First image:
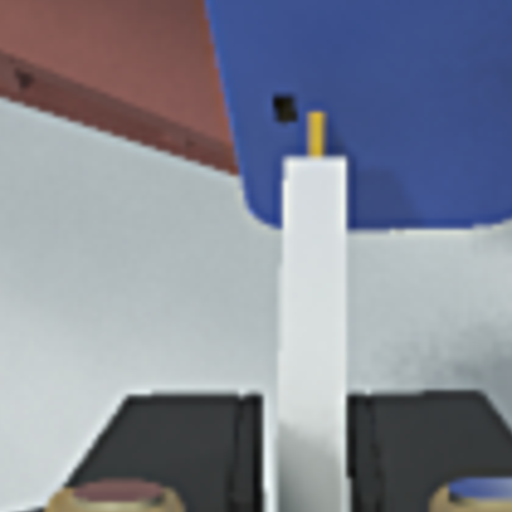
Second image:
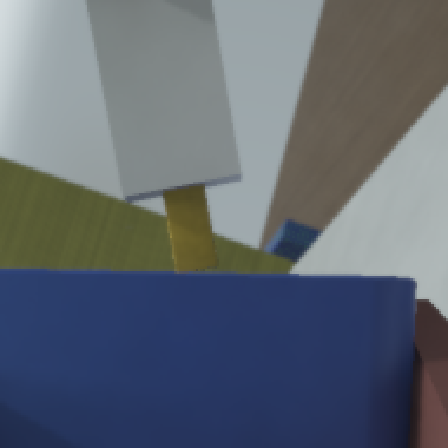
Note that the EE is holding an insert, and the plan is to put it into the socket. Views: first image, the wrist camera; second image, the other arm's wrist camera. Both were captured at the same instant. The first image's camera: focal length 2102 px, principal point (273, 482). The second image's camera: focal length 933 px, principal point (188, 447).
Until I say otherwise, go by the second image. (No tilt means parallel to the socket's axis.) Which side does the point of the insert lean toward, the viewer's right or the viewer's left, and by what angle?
The viewer's right, 11°

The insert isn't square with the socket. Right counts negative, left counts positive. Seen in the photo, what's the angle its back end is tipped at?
11°

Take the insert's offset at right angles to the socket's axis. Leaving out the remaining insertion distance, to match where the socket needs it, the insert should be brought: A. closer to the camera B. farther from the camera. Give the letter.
A

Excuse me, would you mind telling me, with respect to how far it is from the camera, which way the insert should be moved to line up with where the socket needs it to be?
Nearer the camera
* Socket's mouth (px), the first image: (285, 108)
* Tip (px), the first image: (317, 127)
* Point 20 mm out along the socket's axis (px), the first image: (283, 359)
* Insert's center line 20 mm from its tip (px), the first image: (312, 349)
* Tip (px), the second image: (198, 270)
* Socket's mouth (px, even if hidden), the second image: (175, 274)
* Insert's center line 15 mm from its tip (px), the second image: (167, 100)
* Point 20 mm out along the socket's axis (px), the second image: (179, 36)
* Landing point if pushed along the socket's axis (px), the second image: (197, 276)
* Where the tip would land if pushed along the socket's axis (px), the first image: (317, 121)

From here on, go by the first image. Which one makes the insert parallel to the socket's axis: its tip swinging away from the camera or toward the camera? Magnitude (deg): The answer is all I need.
11 degrees toward

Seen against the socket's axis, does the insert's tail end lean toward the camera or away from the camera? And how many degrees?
11 degrees toward
